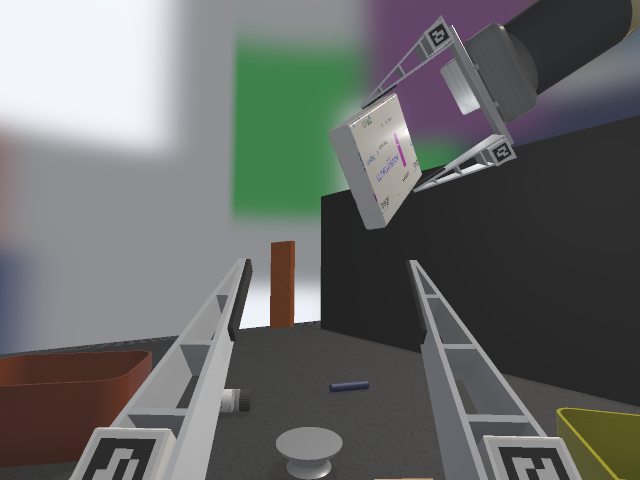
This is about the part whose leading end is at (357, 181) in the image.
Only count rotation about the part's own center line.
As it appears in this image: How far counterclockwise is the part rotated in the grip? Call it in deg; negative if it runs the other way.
-13
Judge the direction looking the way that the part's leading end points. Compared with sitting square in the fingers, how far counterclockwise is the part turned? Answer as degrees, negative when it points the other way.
13
